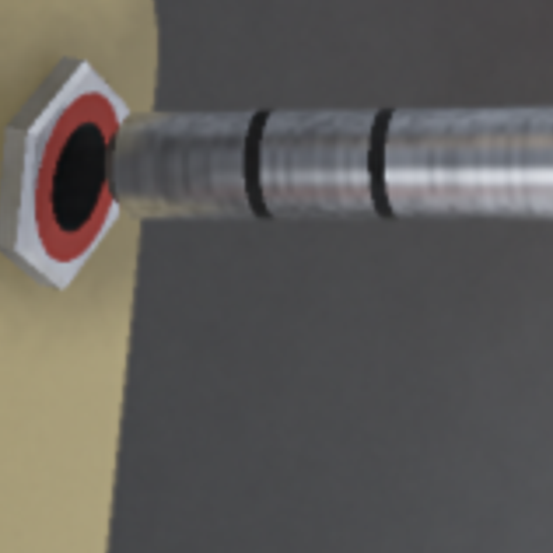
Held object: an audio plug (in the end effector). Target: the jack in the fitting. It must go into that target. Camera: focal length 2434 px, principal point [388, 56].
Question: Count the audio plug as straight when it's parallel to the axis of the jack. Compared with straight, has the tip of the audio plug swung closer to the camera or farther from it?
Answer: closer

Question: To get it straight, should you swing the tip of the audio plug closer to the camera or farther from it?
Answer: farther

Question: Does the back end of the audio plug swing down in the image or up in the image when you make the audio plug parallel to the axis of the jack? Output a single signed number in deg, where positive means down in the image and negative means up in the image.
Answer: 11

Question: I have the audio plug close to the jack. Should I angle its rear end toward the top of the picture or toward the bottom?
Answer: Bottom
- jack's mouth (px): [79, 177]
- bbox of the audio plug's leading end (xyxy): [104, 128, 132, 202]
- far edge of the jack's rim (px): [103, 182]
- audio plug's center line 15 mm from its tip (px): [358, 163]
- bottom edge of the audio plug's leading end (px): [117, 202]
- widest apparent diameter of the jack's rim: 113 px
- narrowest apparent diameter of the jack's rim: 51 px
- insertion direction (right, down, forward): [-0.92, -0.17, 0.35]
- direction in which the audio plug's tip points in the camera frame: [-0.96, 0.02, 0.27]
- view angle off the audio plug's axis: 68°
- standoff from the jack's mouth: 2.5 mm
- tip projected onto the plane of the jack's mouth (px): [82, 158]
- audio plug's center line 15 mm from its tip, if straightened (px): [347, 212]
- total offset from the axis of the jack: 1.2 mm
